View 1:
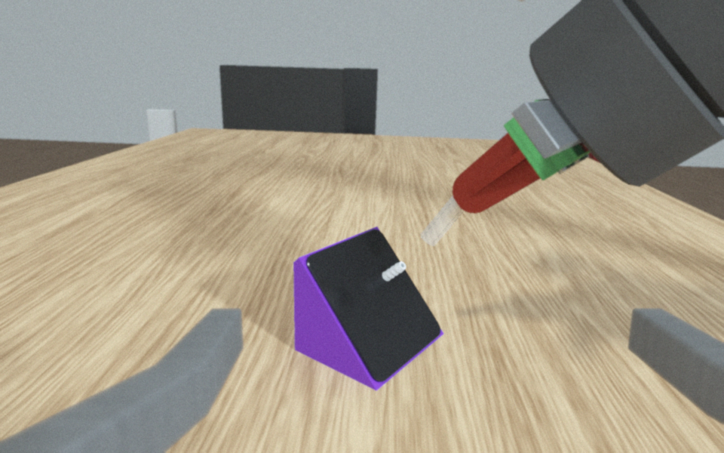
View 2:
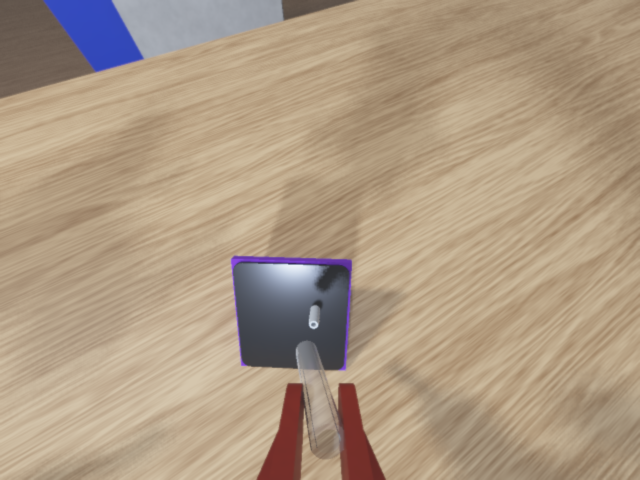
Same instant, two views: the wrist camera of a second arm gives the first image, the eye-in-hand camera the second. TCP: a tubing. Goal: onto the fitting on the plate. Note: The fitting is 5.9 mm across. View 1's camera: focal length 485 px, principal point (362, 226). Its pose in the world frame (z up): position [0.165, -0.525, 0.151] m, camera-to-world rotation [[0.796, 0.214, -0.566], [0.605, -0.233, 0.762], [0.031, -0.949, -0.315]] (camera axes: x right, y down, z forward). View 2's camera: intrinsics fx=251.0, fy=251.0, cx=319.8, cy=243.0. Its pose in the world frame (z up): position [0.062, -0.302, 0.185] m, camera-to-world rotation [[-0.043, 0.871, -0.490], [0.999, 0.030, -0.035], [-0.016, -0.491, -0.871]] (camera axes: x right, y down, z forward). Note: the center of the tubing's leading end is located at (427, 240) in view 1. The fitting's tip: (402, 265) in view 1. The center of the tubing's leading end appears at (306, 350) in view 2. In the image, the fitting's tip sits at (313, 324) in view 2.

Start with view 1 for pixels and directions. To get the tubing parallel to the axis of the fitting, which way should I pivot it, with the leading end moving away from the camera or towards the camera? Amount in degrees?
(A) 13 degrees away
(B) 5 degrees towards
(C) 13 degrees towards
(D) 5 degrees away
A
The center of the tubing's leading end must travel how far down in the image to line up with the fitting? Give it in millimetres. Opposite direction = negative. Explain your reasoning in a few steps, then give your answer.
Leading end at (427, 240), fitting at (402, 265)
Gap along the axis ≈ 24.1 mm
Pushed straight on, it lands at (397, 260)
Its miss has a component of 7.0 px up in the image
Scale that way ≈ 1.8 px/mm
Offset = 7.0 / 1.8 = 3.9 mm
Final answer: +3.9
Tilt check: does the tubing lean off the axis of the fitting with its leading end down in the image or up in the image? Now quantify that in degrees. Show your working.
Leading end at (427, 240)
20 mm back along its center line: (451, 211)
If it were straight, that would be at (454, 221)
The difference has a component of 10.0 px up in the image
At about 1.99 px/mm, that's 10.0 / 1.99 = 5.0 mm
Its back end leans asin(5.0 / 20) = 14° that way, so its leading end points down in the image
Final answer: down, 14 degrees
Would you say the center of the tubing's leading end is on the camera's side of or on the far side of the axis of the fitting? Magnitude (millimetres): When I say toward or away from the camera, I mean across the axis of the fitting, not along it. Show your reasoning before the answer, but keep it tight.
View 1: leading end at (427, 240), fitting at (402, 265)
View 2: leading end at (306, 350), fitting at (313, 324)
Let g be the gap along the axis, d the offset away from view 1's camera, and s the offset downward in view 1
s ≈ -3.9 mm
In view 1 it looks 18.2 mm out along the axis: 0.79 g + 0.61 d + 0.01 s = 18.2
In view 2 it looks -2.0 mm across the axis (right is positive): 0.99 d + 0.15 s = -2.0
Solving: g = 24.2 mm, d = -1.4 mm
Final answer: camera's side, 1.4 mm
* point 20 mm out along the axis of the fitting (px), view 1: (427, 249)
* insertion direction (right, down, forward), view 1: [-0.61, 0.49, 0.63]
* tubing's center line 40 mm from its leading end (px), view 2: (321, 415)
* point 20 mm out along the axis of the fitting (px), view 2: (310, 351)
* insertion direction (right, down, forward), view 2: [0.04, -0.31, 0.95]
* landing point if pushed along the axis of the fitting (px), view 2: (310, 318)
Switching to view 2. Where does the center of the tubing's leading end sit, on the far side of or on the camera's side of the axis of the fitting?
camera's side
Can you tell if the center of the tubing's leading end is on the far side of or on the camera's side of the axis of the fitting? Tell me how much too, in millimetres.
camera's side, 3.6 mm
